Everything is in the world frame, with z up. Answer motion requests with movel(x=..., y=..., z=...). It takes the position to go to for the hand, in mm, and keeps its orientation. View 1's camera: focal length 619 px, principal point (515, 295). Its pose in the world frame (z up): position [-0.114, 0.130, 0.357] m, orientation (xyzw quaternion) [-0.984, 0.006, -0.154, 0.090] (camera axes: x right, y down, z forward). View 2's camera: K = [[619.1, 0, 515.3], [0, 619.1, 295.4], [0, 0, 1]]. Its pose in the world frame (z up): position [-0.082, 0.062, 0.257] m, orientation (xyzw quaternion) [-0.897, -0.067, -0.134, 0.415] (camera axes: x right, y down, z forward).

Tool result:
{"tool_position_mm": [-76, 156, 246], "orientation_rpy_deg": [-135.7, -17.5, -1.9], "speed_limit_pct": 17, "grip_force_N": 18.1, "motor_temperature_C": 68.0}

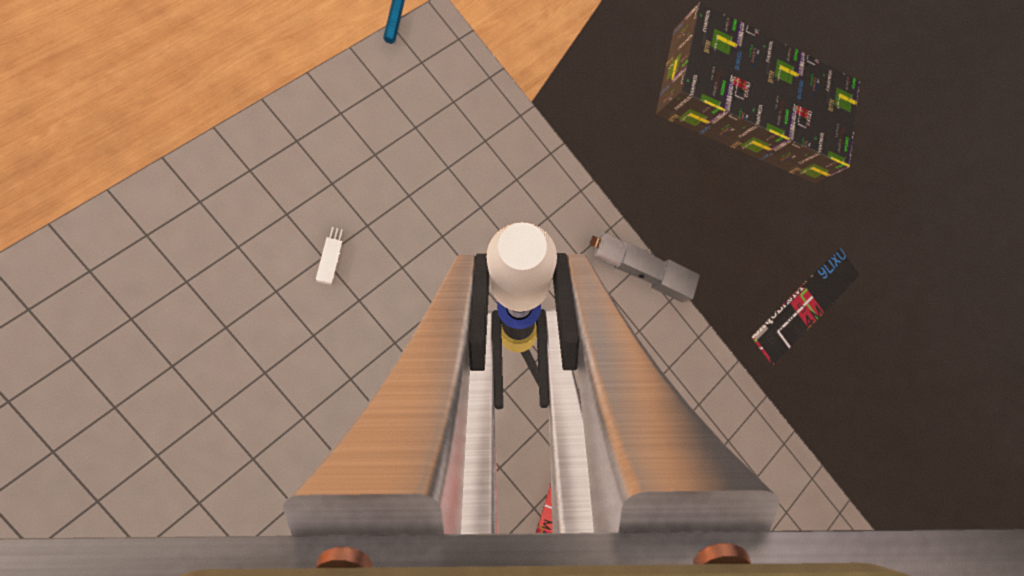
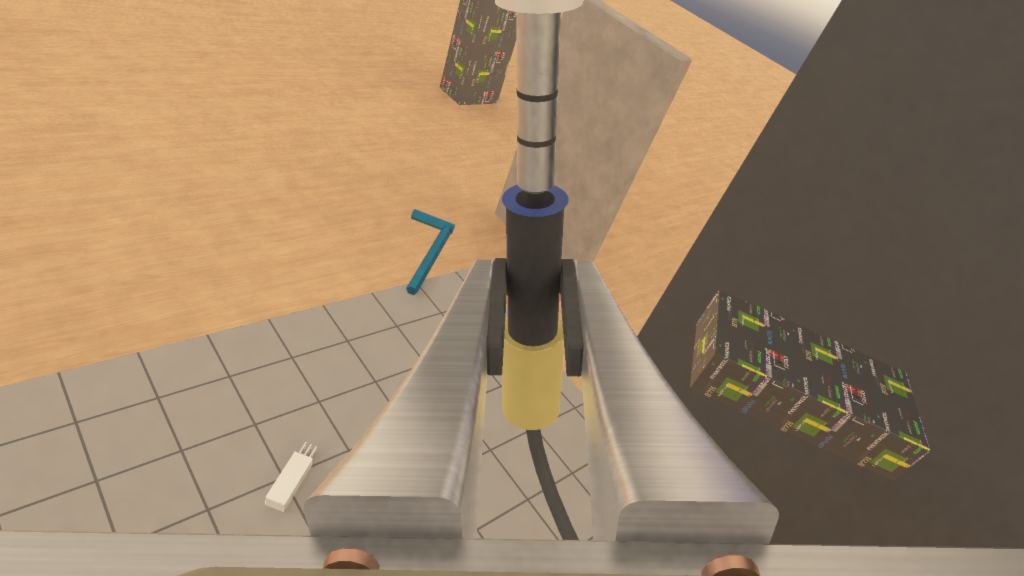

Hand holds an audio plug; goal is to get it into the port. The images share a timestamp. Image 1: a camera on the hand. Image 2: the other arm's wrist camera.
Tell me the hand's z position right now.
246
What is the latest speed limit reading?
17%
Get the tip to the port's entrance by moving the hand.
movel(x=-75, y=156, z=244)
